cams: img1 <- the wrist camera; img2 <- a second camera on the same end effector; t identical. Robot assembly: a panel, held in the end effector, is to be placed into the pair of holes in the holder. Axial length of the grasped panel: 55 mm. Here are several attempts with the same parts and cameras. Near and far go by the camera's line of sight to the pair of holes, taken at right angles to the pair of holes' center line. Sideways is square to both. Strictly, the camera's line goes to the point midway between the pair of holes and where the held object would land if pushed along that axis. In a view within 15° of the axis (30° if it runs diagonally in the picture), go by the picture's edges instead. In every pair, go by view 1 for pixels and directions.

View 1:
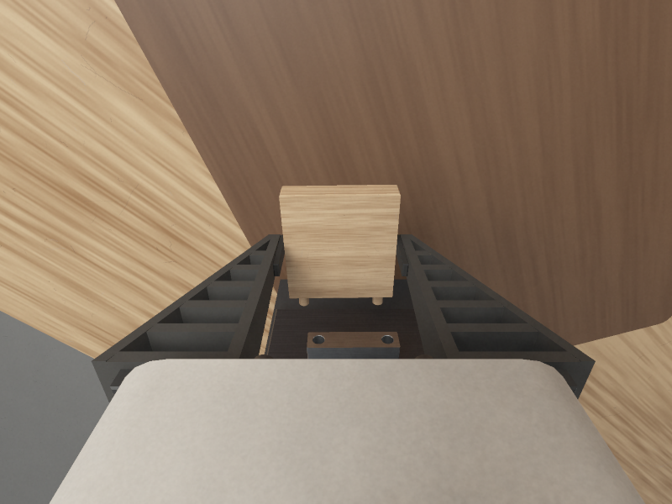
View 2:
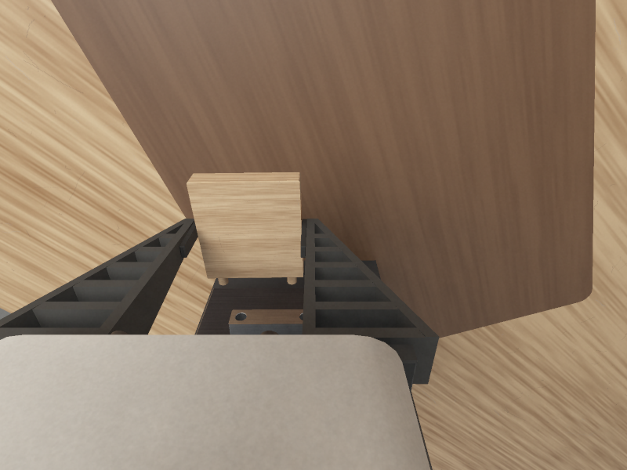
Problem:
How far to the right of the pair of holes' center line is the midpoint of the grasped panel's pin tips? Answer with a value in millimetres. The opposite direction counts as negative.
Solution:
-6

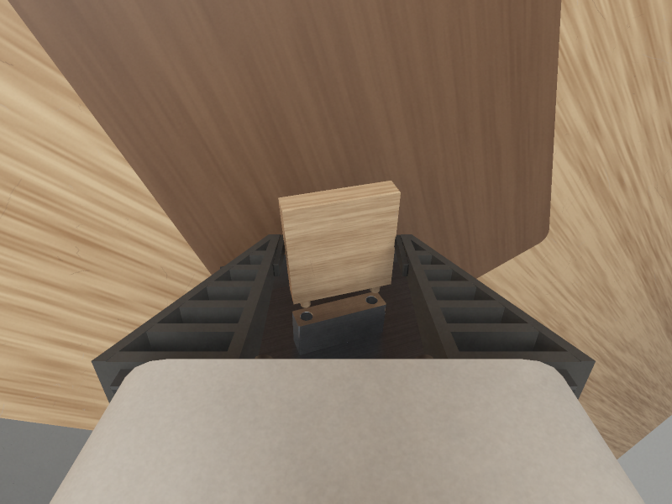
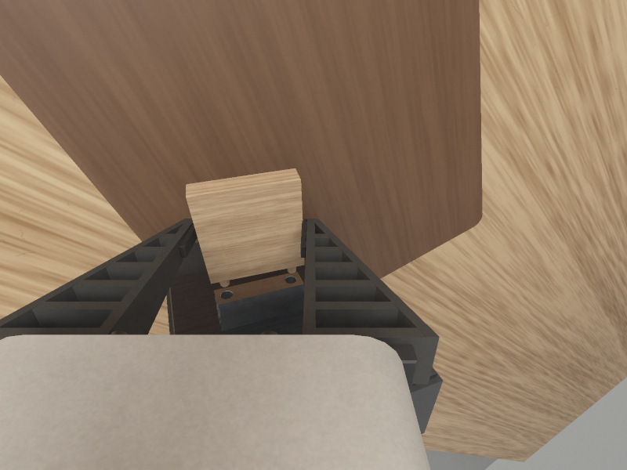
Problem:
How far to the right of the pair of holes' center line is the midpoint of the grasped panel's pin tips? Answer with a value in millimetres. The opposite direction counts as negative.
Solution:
0

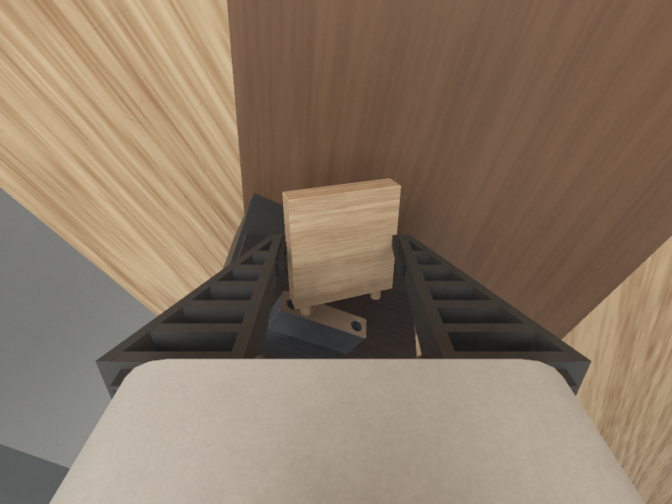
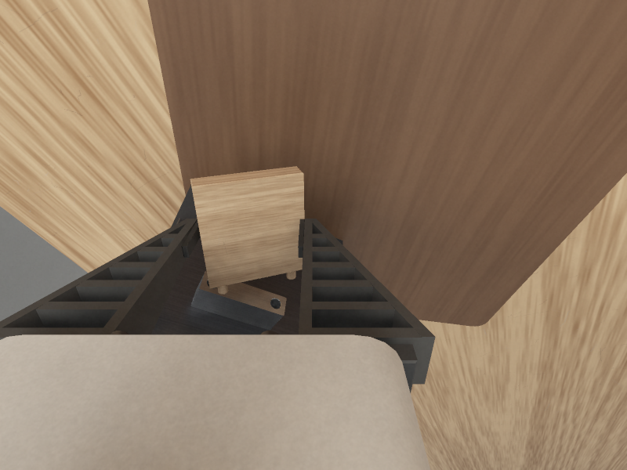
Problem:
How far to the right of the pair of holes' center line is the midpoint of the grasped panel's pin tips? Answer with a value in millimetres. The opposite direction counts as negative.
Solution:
2
